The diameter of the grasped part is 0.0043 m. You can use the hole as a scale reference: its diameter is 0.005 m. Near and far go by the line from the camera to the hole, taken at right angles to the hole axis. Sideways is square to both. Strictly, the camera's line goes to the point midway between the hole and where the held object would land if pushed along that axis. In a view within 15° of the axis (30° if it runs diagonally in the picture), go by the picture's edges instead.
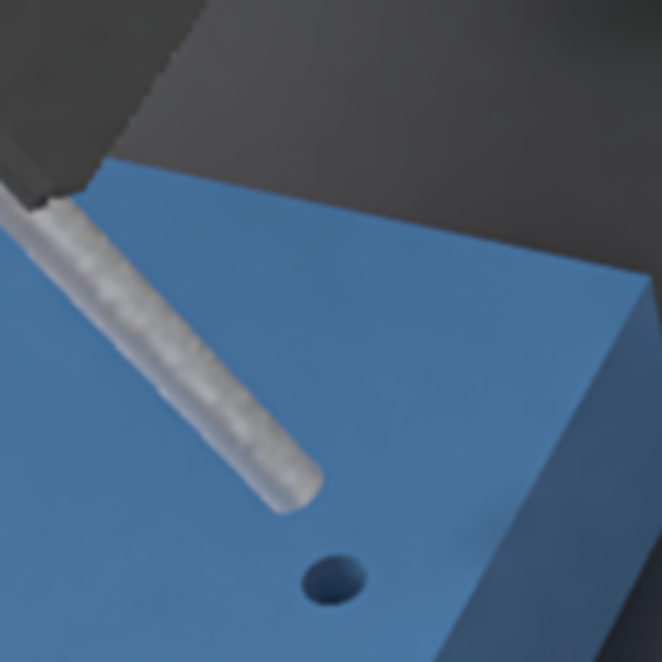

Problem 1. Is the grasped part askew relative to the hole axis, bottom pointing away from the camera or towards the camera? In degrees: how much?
towards, 10 degrees
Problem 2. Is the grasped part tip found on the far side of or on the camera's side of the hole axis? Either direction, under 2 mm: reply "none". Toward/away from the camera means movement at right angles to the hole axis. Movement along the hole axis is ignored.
none
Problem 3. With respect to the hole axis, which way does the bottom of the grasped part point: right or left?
right
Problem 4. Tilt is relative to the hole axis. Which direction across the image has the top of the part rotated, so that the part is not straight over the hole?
Left
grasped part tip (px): [296, 488]
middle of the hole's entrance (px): [334, 580]
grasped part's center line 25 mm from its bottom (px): [71, 249]
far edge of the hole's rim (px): [325, 556]
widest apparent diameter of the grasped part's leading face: 61 px
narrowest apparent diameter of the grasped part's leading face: 35 px
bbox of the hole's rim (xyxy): [301, 554, 367, 606]
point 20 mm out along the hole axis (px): [266, 397]
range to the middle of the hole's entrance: 20.1 cm
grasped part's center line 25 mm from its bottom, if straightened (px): [199, 231]
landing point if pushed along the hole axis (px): [331, 582]
